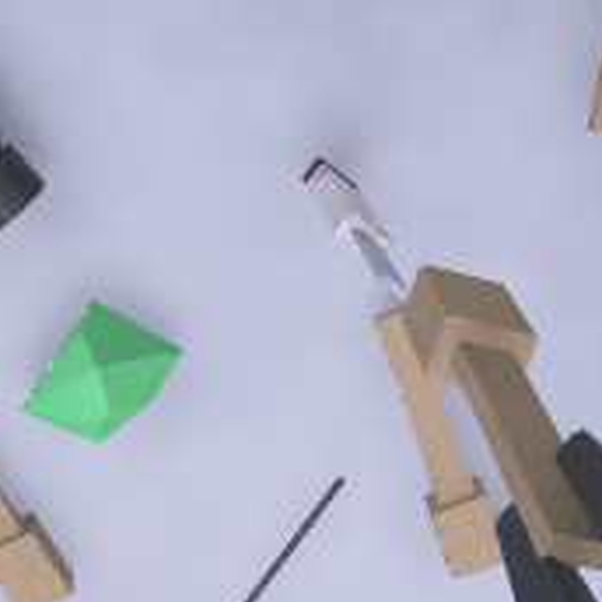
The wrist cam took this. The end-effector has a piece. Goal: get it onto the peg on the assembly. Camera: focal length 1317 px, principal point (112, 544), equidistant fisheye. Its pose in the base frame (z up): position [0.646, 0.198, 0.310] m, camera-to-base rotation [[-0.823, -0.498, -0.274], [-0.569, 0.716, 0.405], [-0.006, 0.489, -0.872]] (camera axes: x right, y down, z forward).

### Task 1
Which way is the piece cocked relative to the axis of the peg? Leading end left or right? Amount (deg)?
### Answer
0°

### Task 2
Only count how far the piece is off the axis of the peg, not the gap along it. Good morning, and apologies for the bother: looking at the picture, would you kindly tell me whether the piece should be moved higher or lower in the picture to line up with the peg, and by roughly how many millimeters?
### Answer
Lower, by 2 mm

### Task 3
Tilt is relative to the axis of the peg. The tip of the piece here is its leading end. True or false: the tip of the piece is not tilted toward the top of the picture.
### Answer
False

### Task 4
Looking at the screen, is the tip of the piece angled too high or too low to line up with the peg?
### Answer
Too high

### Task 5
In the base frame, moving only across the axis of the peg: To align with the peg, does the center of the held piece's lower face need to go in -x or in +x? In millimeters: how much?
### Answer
+x, 5 mm

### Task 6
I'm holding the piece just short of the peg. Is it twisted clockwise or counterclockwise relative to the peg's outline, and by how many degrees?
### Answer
Counterclockwise, 23 degrees.

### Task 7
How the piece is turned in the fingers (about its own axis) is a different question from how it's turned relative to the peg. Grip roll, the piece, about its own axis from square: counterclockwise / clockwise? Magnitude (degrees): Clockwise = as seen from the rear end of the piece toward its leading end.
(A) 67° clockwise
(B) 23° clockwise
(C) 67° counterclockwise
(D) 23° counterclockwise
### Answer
D

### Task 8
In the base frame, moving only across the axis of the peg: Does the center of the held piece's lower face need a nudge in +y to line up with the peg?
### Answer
Yes

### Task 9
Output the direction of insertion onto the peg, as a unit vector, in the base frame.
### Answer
[0.00, 0.00, -1.00]

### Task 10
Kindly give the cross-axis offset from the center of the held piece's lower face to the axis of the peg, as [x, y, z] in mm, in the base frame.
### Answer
[5.3, 5.8, 0.0]

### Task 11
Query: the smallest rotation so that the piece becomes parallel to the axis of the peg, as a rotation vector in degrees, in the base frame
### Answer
[4, 2, 0]

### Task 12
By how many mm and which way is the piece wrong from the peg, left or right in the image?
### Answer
8 mm right
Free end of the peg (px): (395, 287)
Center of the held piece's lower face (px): (453, 303)
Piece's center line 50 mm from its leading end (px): (527, 445)
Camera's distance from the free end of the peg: 24.3 cm
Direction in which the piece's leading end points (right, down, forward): [0.01, -0.56, 0.83]
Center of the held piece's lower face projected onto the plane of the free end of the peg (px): (437, 280)
